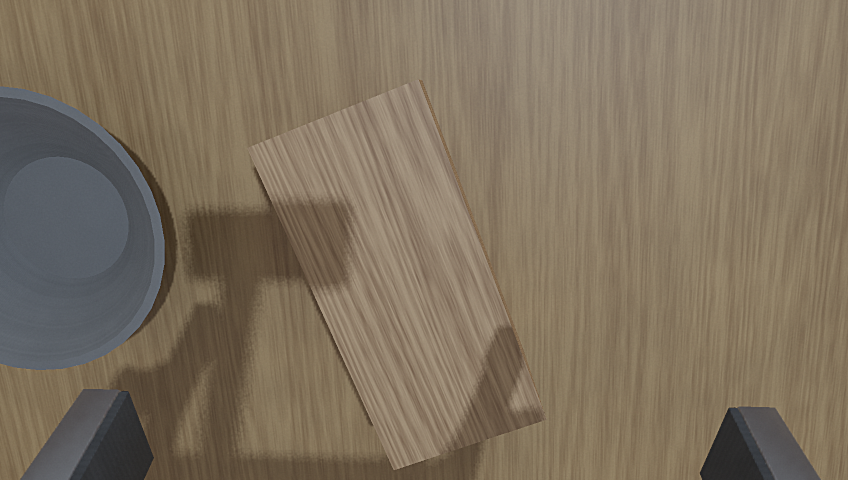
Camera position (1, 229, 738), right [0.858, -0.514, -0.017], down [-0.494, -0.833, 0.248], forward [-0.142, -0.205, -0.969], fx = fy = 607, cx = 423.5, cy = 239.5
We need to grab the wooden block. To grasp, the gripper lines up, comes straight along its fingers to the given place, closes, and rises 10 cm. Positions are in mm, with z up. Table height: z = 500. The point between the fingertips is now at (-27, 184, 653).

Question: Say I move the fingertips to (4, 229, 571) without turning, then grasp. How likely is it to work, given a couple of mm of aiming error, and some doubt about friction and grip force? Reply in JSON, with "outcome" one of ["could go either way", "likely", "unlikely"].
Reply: {"outcome": "unlikely"}

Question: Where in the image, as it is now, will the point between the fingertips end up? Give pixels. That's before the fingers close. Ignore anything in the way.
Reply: (444, 79)

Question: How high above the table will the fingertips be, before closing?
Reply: 71 mm

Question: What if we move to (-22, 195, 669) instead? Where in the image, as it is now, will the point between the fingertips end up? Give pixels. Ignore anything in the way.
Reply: (408, 415)

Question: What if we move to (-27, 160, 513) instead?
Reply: (462, 279)

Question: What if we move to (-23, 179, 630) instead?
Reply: (459, 375)

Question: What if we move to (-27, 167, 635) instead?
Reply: (471, 447)

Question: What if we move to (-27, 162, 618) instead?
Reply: (480, 421)
